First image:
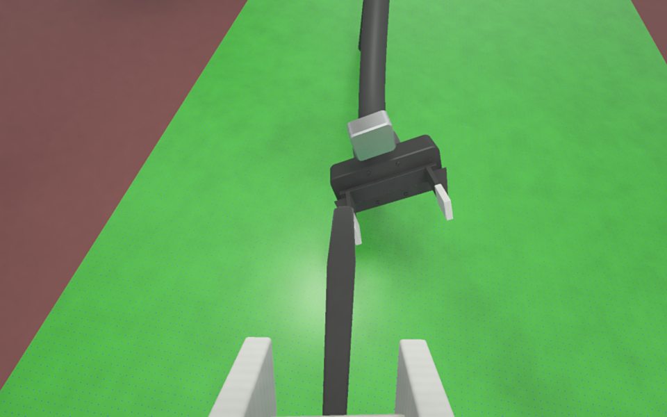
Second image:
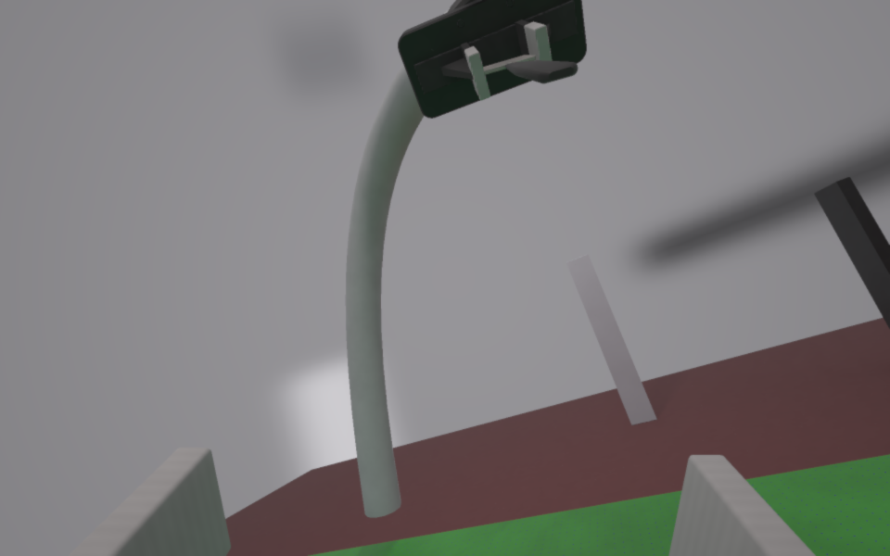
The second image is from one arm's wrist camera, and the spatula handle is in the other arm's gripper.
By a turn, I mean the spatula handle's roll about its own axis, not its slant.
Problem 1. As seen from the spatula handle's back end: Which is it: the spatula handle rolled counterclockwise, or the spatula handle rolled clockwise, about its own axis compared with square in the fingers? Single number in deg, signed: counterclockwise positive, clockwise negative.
5
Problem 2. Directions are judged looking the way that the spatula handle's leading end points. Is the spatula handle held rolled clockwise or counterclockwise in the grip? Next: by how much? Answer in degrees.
Counterclockwise, 5 deg
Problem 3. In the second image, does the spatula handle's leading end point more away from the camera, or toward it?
Toward
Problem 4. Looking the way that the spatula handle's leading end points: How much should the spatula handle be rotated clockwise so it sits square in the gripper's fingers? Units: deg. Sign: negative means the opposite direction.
5
